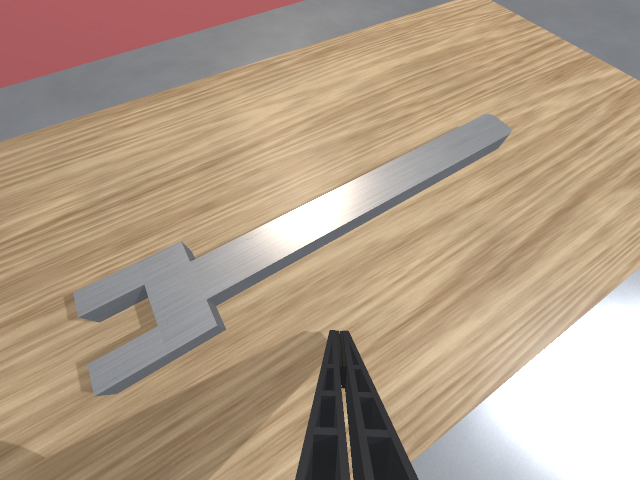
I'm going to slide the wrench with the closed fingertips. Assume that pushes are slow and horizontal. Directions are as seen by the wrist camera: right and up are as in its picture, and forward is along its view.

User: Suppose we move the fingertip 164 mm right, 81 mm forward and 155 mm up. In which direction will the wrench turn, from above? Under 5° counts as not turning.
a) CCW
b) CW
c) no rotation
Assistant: c

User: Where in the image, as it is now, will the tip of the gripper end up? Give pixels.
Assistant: (541, 102)
